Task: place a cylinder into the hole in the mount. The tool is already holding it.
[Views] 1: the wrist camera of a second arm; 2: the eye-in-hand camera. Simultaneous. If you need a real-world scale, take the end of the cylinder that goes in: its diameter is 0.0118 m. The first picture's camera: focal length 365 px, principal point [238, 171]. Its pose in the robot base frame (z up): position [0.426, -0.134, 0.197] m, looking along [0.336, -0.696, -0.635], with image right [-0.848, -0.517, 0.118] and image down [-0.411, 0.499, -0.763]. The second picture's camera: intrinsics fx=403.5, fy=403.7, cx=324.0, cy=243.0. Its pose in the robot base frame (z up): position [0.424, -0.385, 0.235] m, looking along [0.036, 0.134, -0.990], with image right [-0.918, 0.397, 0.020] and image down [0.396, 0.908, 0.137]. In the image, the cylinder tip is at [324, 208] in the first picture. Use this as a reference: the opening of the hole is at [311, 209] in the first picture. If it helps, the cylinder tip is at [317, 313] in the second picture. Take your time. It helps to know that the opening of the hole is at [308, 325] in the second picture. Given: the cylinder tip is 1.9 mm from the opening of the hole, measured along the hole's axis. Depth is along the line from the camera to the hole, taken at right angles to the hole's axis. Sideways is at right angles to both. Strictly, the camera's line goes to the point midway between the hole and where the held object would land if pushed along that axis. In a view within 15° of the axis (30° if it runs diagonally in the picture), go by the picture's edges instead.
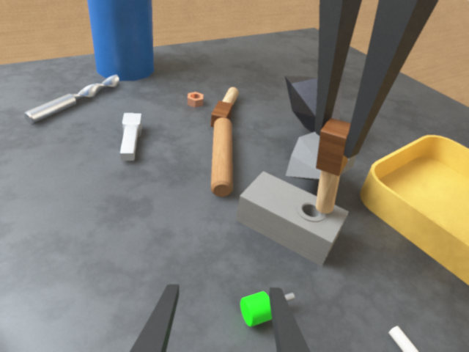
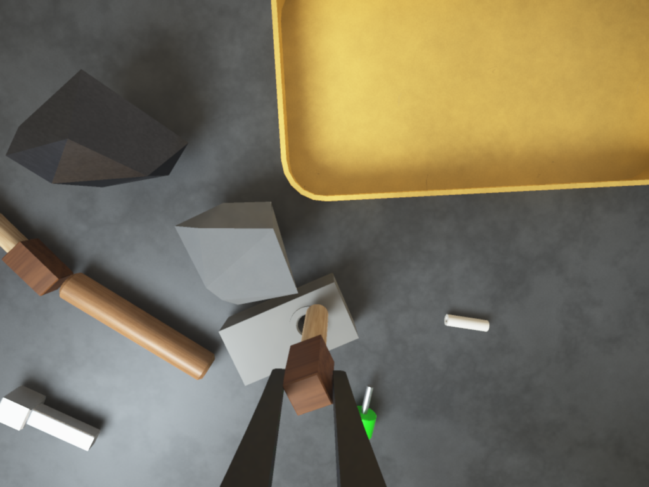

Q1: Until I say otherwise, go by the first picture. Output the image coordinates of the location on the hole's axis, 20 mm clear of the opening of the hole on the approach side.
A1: [319, 187]
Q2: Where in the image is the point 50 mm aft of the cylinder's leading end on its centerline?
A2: [334, 150]
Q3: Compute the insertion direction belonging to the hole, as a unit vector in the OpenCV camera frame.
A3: [-0.12, 0.76, 0.64]
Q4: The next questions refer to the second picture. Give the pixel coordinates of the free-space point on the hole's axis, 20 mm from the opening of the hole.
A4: [308, 339]
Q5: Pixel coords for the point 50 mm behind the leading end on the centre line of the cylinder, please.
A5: [310, 368]
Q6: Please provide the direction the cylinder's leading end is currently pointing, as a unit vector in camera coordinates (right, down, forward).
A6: [0.04, -0.29, 0.96]
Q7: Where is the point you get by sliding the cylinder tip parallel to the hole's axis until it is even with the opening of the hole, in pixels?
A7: [317, 312]
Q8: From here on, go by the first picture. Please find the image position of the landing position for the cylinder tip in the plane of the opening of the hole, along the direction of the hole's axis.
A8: [323, 210]
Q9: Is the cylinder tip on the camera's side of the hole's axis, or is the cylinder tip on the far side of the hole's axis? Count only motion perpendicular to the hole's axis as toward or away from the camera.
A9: Far side
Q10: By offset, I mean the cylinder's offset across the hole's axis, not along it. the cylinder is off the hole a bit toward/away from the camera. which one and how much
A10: away, 4 mm
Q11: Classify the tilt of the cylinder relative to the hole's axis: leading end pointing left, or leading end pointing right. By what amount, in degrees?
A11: Right, 8 degrees
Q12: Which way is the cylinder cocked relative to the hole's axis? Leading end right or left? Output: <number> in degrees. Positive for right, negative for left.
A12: 8
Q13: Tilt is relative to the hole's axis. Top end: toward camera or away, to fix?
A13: away
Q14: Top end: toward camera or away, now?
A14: toward
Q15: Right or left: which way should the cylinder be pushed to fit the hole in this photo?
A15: It should be pushed to the left.
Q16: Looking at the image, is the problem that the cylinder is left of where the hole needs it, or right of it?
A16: It's right of it.
